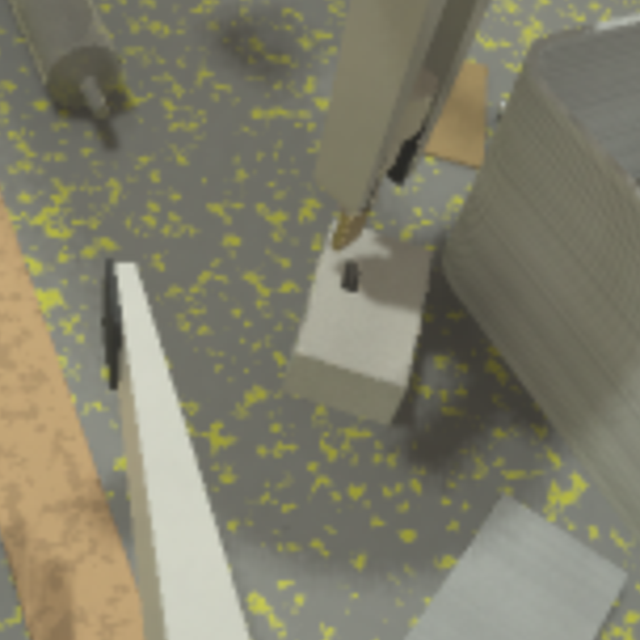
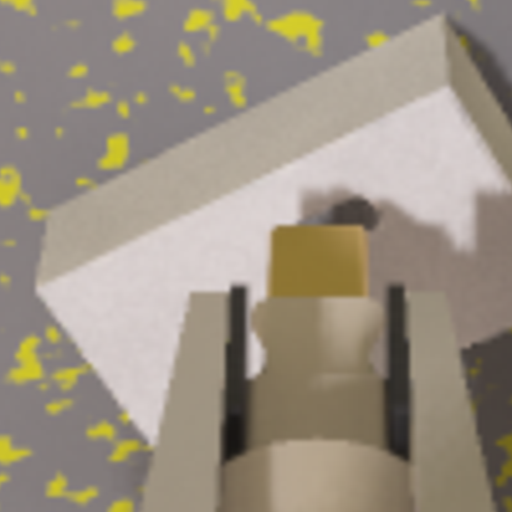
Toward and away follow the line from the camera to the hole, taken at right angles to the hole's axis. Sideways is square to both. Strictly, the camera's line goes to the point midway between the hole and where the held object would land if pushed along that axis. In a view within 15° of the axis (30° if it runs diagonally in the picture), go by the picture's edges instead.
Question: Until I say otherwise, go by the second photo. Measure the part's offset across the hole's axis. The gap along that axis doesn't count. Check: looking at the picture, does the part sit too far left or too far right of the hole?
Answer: Too far left

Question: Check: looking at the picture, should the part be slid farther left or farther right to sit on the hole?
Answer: Farther right

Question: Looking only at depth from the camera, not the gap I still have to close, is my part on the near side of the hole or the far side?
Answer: It's on the near side.

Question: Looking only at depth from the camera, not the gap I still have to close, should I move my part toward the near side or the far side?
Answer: Toward the far side.

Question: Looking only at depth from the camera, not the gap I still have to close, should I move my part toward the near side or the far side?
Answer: Toward the far side.

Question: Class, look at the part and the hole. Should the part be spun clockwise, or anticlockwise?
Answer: anticlockwise
